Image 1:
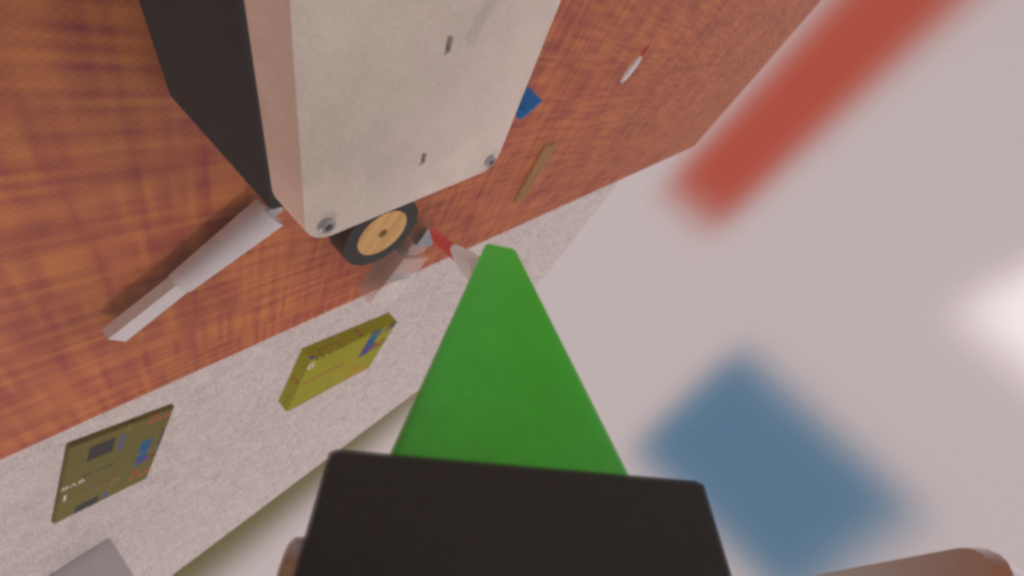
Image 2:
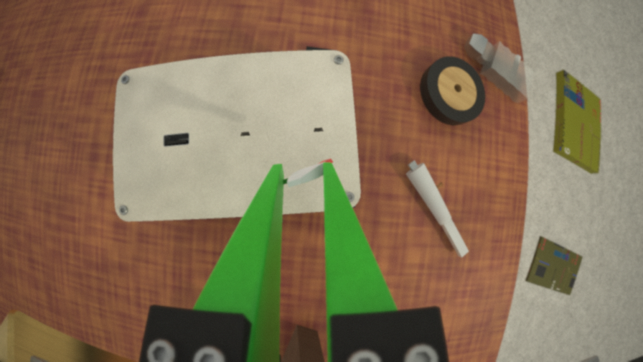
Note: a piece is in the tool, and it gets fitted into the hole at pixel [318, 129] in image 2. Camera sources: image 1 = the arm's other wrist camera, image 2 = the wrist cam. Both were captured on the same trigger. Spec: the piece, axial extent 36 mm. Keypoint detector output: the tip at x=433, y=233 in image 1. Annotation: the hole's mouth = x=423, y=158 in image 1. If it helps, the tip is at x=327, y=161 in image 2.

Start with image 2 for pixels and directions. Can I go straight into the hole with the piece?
No. Swing the piece's back end 20.7° right and 13.8° up in the image, pivoting on its tip. Roll it 14.0° clockwise, as seen from its back end. Shift the piece 1 mm left and 16 mm up in the image. Then push it straight in.
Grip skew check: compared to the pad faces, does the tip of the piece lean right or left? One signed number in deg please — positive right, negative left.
+14.4
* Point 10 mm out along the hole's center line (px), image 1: x=446, y=181
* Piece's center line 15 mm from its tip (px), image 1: x=465, y=262
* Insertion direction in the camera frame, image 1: [-0.70, -0.69, 0.18]
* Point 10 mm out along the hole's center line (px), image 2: x=320, y=124
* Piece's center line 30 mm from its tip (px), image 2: x=301, y=178
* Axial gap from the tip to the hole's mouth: 23 mm
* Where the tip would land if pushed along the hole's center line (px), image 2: x=320, y=166
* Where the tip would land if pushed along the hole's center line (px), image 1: x=375, y=174
